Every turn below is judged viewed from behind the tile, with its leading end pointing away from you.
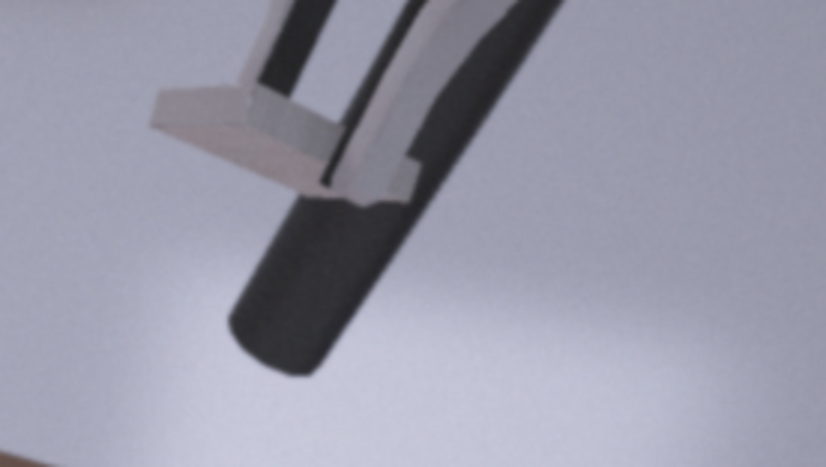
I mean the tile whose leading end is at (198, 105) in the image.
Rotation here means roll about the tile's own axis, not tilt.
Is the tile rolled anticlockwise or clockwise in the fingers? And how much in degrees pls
16.4 degrees clockwise
